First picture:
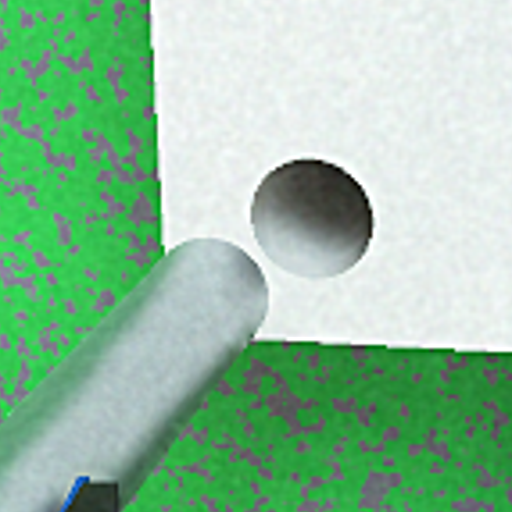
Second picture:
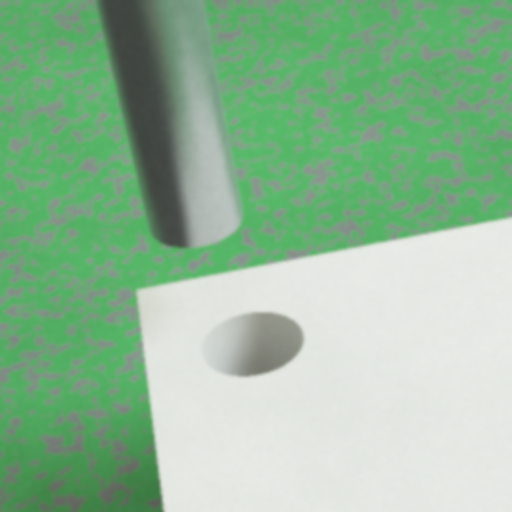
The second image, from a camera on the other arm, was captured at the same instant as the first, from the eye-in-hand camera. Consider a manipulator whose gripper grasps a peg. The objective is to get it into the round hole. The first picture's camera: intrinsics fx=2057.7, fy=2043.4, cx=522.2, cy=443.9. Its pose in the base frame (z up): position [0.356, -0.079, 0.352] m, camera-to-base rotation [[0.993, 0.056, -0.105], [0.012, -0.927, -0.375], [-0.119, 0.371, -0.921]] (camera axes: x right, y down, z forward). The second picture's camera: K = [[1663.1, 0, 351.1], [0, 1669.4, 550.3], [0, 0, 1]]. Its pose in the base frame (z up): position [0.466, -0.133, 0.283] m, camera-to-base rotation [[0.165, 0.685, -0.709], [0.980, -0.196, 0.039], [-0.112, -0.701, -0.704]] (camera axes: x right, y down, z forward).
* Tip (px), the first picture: (210, 294)
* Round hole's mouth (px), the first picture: (311, 219)
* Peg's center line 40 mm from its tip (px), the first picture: (66, 463)
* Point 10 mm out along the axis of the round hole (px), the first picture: (288, 249)
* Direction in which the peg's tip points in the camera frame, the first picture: [0.12, -0.37, 0.92]
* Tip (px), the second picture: (195, 219)
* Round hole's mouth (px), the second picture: (252, 343)
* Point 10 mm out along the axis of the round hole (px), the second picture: (238, 270)
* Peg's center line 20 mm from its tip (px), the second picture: (160, 54)
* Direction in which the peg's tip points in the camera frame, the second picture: [0.11, 0.70, 0.70]
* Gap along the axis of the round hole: 13.2 mm
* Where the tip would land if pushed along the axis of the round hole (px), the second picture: (216, 316)
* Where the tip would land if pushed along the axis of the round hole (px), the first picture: (246, 252)
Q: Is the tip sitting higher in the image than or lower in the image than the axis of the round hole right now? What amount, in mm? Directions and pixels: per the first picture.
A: Lower, 3.4 mm
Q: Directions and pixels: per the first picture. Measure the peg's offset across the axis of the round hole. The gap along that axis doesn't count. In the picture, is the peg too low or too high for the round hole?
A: It's too low in the picture.
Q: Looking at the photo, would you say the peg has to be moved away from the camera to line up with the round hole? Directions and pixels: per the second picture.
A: No
